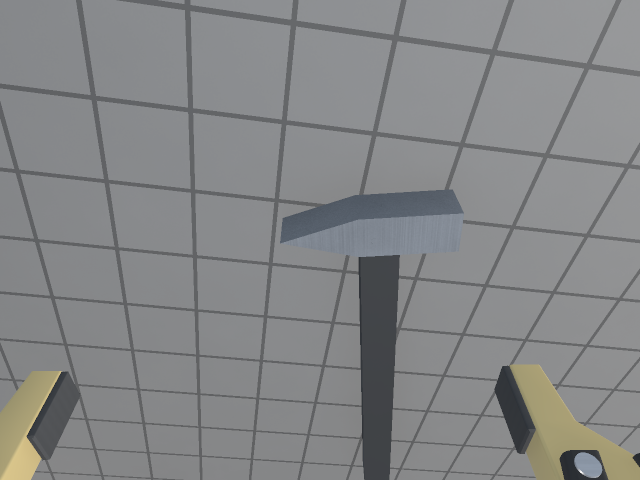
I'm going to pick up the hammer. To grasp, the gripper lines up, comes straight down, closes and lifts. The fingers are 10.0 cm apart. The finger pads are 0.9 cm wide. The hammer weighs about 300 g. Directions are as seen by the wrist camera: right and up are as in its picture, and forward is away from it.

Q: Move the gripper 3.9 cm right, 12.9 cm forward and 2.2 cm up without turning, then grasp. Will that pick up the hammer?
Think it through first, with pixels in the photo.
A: Open fingertips: [284, 263] and [477, 261]
Their height above the table: 1.3 cm
Way in: clear.
The fingers overlap it by 0.4 cm from their tips.
Width at the pads: 1.9 cm
Once gripped, the pads press on it head-on.
Weight: about 300 g
Center of mass: [383, 255], 0.4 cm horizontally from the middle of where it's gripped
The pads can hold that.
Answer: Yes
